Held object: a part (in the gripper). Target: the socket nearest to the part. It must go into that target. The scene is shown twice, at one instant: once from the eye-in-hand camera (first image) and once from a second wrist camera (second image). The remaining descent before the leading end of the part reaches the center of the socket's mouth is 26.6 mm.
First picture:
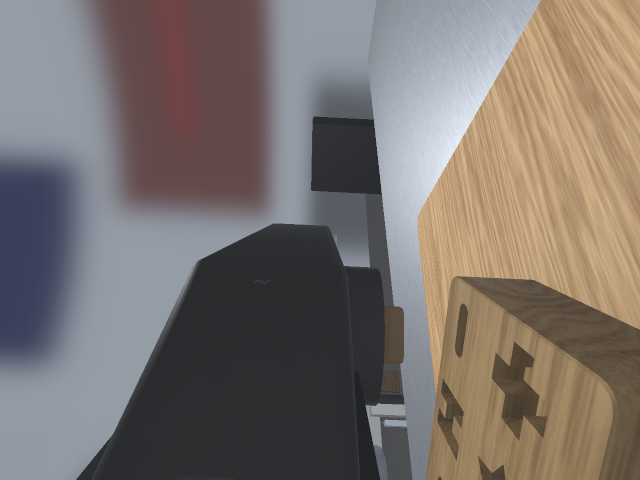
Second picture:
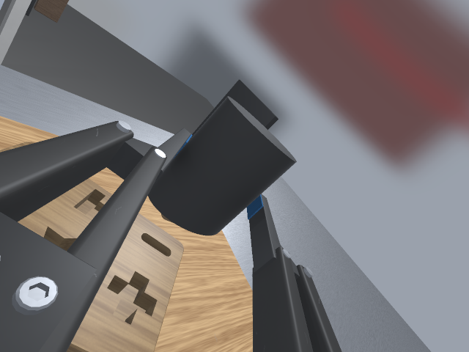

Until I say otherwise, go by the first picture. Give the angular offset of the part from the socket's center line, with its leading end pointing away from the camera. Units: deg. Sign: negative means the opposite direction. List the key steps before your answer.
If it were straight, the part would be seen about 75° from end-on
It's seen about 75° from end-on
Its tail end leans 75 - 75 = 0°
Answer: 0
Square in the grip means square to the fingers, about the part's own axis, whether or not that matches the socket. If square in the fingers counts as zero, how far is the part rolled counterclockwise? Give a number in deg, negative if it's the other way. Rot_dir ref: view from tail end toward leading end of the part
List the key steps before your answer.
Across its leading end, its midline runs from (401, 362) to (401, 308)
Square in the fingers, that would run from (398, 358) to (404, 310)
So it's rolled about 21° counterclockwise
Answer: 21
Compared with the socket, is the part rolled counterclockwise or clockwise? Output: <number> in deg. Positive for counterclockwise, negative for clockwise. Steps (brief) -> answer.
Across its leading end, its midline runs from (401, 362) to (401, 308)
Matched to the socket, that would run from (398, 358) to (404, 310)
So it's rolled about 21° counterclockwise
Answer: 21
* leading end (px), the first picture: (401, 334)
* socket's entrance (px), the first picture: (461, 330)
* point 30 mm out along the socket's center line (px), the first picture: (393, 327)
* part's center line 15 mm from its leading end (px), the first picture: (367, 333)
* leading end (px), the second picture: (176, 220)
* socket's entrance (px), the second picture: (156, 244)
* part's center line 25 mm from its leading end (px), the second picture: (200, 195)
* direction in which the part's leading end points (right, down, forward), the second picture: [-0.68, 0.67, 0.30]
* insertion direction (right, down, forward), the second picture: [-0.67, 0.68, 0.29]
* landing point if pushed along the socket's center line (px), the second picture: (152, 244)
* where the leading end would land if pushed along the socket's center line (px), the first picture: (462, 337)
